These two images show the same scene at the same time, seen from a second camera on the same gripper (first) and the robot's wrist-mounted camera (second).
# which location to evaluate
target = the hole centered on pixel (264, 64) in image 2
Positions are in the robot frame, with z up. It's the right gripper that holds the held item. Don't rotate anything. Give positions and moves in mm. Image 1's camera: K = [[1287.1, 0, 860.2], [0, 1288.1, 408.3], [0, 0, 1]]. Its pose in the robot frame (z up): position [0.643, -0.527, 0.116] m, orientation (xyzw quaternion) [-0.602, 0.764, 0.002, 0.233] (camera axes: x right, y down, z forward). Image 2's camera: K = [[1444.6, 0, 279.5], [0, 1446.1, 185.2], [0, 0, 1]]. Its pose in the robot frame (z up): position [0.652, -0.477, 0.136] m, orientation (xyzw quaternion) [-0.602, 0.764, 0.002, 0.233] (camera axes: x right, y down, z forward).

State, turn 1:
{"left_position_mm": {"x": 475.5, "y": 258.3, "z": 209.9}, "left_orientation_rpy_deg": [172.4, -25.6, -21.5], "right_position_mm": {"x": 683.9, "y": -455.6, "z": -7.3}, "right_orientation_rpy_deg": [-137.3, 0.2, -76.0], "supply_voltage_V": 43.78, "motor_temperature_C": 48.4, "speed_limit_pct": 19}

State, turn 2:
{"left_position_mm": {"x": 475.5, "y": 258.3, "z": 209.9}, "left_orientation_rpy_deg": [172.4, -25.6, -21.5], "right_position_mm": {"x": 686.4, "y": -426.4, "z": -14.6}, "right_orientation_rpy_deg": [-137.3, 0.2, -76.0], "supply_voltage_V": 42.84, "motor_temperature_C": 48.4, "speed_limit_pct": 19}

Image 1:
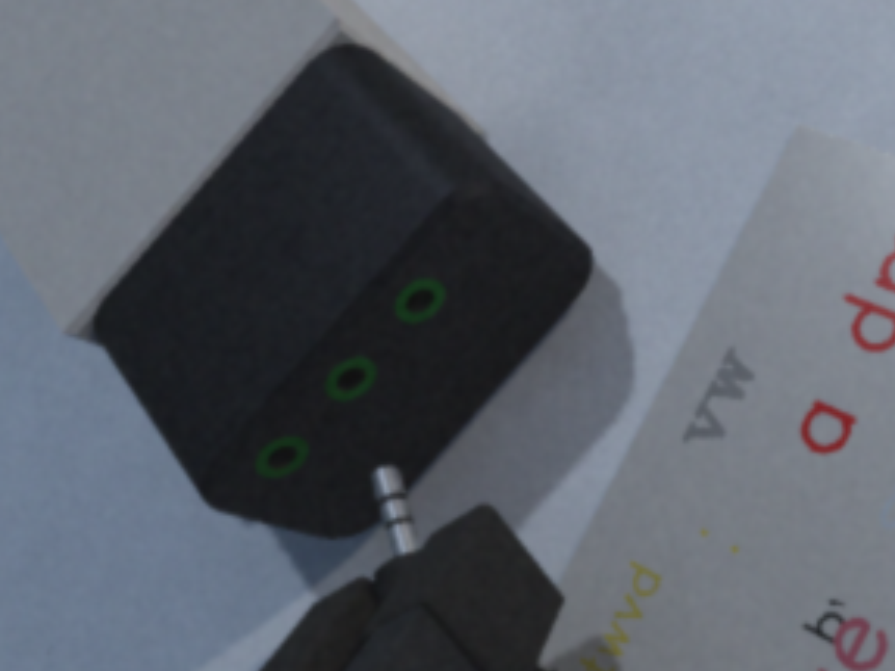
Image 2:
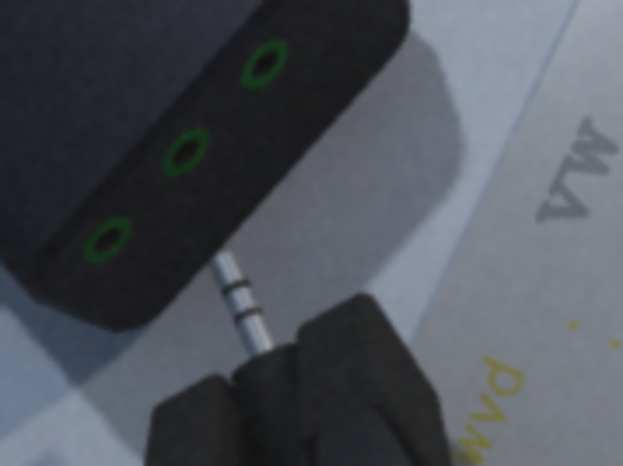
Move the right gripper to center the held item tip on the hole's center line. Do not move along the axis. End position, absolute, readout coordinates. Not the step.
{"x": 697.3, "y": -442.6, "z": -9.3}
